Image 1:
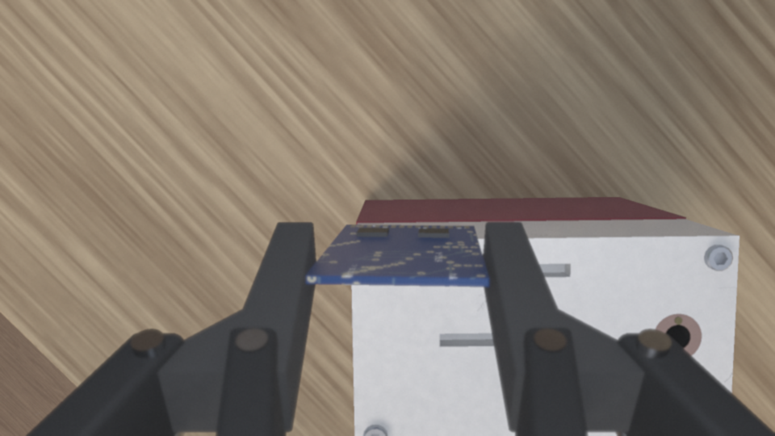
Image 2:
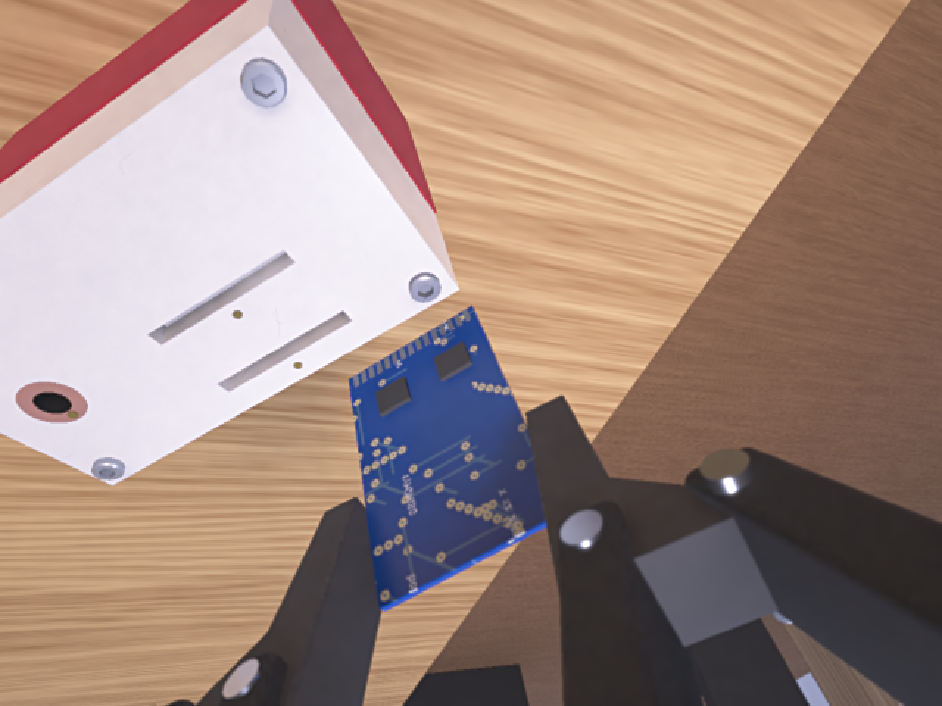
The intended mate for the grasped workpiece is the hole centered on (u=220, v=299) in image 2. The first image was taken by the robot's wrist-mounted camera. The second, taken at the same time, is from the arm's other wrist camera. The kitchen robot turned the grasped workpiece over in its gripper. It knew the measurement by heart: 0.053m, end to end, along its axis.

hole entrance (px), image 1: (504, 339)
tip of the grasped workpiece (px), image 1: (409, 228)
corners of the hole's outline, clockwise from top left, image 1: (439, 333), (569, 332), (569, 345), (439, 346)
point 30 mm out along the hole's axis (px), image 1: (526, 381)
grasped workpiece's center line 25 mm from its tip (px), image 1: (404, 248)
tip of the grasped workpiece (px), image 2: (410, 344)
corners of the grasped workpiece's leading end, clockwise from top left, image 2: (348, 378), (471, 304), (475, 309), (352, 382)
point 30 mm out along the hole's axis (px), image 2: (199, 414)
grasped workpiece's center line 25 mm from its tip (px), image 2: (433, 427)
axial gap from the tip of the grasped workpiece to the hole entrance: 4 mm
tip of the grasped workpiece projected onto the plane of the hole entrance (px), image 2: (408, 333)
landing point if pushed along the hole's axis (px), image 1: (409, 225)
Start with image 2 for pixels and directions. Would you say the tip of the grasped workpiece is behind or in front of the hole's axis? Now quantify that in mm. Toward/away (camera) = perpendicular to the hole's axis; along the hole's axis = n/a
behind, 9 mm
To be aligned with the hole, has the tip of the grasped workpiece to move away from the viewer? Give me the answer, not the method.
no
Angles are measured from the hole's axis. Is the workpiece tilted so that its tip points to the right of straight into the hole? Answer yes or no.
no
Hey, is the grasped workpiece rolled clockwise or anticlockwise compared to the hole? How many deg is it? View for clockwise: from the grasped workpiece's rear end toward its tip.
clockwise, 0.7°
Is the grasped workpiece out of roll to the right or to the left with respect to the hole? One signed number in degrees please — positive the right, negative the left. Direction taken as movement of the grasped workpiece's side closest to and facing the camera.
+0.7
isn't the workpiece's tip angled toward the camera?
no
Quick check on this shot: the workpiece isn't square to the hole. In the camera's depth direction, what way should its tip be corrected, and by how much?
Toward the camera, 3.6°
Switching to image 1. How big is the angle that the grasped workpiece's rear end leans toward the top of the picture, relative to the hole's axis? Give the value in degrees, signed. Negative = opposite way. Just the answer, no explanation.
-1.7
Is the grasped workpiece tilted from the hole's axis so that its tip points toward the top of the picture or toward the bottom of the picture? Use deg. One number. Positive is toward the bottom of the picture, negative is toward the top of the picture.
-1.7
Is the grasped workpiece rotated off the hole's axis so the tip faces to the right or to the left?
right
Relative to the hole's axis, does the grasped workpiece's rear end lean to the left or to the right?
left
